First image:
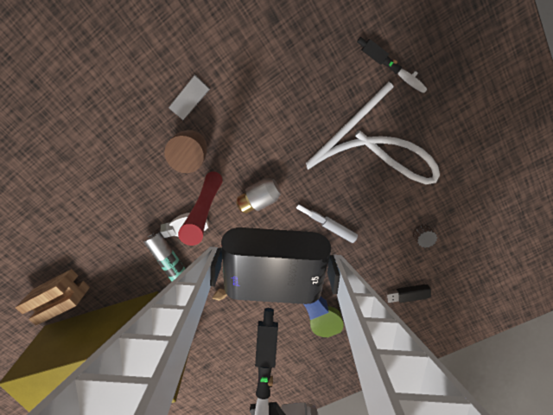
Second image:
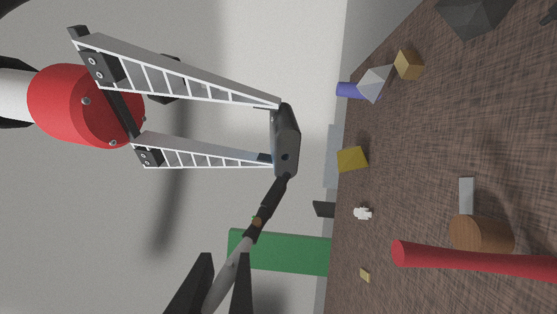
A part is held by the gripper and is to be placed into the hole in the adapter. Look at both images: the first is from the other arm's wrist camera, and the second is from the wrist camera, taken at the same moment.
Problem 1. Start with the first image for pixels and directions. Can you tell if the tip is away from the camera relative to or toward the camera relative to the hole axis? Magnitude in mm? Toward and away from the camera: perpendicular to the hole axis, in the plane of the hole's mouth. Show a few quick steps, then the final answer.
The first image: tip at [269, 309], hole at [272, 290]
The second image: tip at [287, 174], hole at [285, 157]
Let g be the gap along the axis, d the offset away from the first image's camera, and s the offset to the right in the first image
s ≈ -1.0 mm
In the first image it looks 8.5 mm out along the axis: 0.6 g - 0.8 d = 8.5
In the second image it looks 9.3 mm out along the axis: 0.69 g + 0.14 d - 0.71 s = 9.3
Solving: g = 12.7 mm, d = -1.1 mm
Answer: Toward, 1.1 mm
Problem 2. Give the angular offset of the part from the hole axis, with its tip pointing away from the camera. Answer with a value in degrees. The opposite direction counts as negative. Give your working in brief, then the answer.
Tip at [269, 309]
30 mm back along its center line: [264, 371]
If it were straight, that would be at [266, 343]
The difference has a component of 33.0 px toward the camera
At about 2.03 px/mm, that's 33.0 / 2.03 = 16.3 mm
Its tail end leans asin(16.3 / 30) = 33° that way, so its tip points away from the camera
Answer: 33
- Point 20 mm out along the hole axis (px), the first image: [270, 316]
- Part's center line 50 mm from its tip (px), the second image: [237, 259]
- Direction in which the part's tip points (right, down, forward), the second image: [0.42, -0.61, 0.67]
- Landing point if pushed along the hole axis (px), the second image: [283, 158]
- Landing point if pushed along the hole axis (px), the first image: [270, 292]
